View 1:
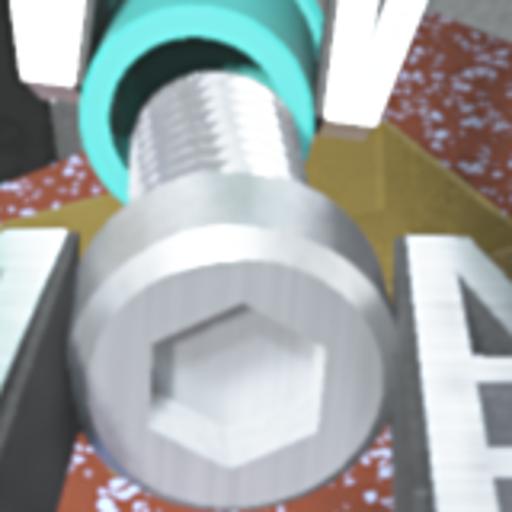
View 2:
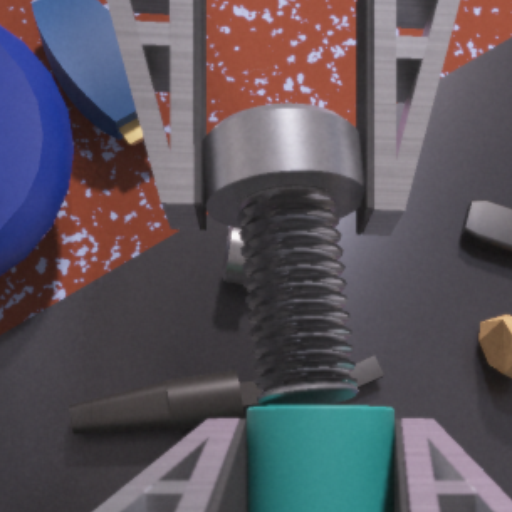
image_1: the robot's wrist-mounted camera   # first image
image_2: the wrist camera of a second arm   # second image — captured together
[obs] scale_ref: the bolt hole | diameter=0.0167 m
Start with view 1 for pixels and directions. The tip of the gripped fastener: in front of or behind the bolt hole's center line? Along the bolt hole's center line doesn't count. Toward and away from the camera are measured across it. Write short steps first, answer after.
View 1: tip at (215, 146), bolt hole at (196, 122)
View 2: tip at (308, 399), bolt hole at (321, 407)
Let g be the gap along the axis, d the offset away from view 1's camera, and s the offset to the right in view 1
s ≈ 2.2 mm
In view 1 it looks 1.7 mm out along the axis: 0.3 g + 0.95 d - 0.02 s = 1.7
In view 2 it looks 1.2 mm out along the axis: 1.0 g - 0.03 d - 0.01 s = 1.2
Solving: g = 1.3 mm, d = 1.4 mm
So: Behind

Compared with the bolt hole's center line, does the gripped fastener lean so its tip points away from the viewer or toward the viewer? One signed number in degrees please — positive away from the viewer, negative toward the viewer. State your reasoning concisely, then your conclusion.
Tip at (215, 146)
30 mm back along its center line: (229, 307)
If it were straight, that would be at (190, 265)
The difference has a component of 34.3 px away from the viewer
At about 11.79 px/mm, that's 34.3 / 11.79 = 2.9 mm
Its rear end leans asin(2.9 / 30) = 6° that way, so its tip points toward the viewer
So: -6
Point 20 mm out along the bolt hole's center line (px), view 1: (178, 193)
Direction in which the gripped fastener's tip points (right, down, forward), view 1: [-0.08, -0.51, 0.86]
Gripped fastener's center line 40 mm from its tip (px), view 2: (280, 147)
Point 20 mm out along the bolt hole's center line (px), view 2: (320, 274)
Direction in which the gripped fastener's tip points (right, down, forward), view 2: [0.11, 0.99, -0.09]
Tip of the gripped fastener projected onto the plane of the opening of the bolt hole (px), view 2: (308, 408)
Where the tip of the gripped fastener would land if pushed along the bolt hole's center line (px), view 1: (215, 142)

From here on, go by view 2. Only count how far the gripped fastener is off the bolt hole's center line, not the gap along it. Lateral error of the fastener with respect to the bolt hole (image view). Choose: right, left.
Left

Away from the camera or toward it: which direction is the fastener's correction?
Toward the camera.
